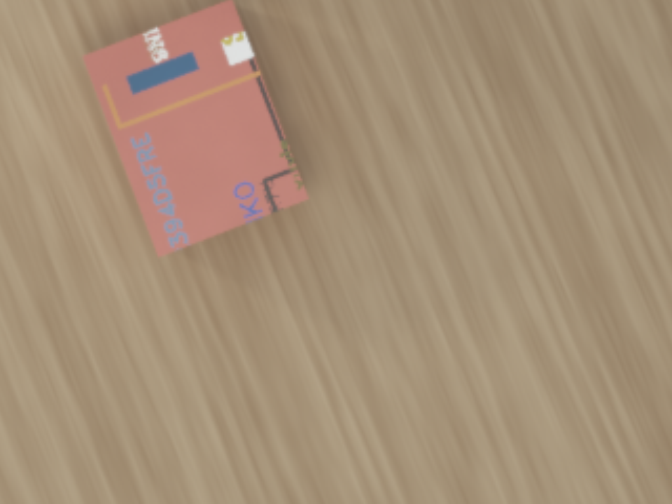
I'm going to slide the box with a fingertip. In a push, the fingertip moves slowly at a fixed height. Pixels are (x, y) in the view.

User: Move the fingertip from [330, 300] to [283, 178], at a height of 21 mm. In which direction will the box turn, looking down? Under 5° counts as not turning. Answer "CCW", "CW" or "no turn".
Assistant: CCW
